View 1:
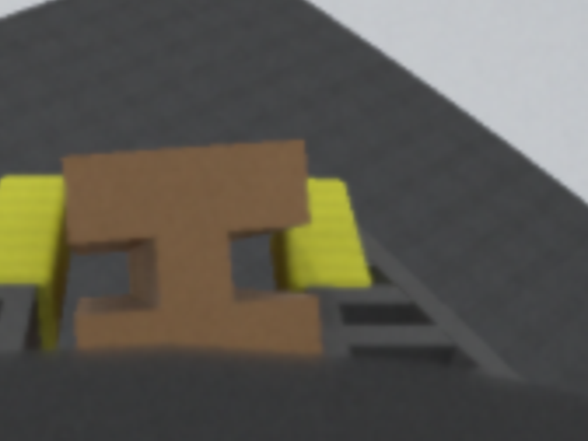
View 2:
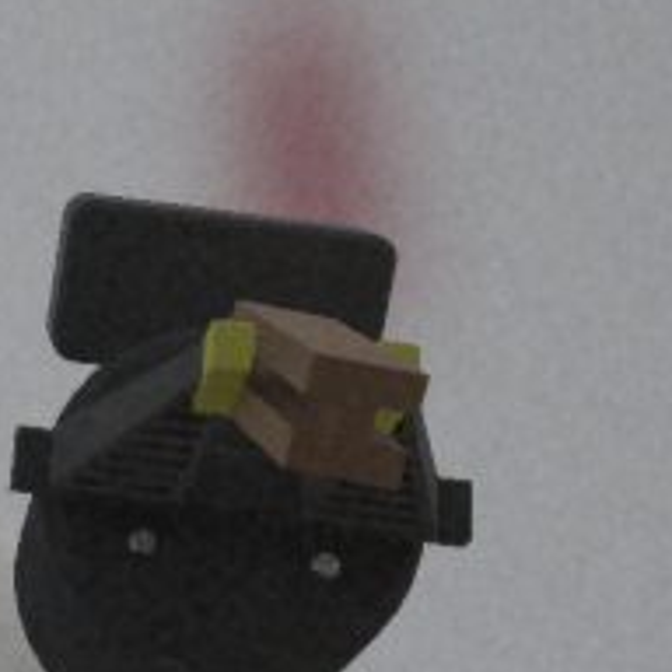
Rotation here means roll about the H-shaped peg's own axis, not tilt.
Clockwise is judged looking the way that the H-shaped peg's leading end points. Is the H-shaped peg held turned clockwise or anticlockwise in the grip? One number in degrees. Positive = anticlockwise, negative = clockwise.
5
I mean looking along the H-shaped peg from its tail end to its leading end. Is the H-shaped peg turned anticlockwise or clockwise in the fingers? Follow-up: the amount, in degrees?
anticlockwise, 5 deg
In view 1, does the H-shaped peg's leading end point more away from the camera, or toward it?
away
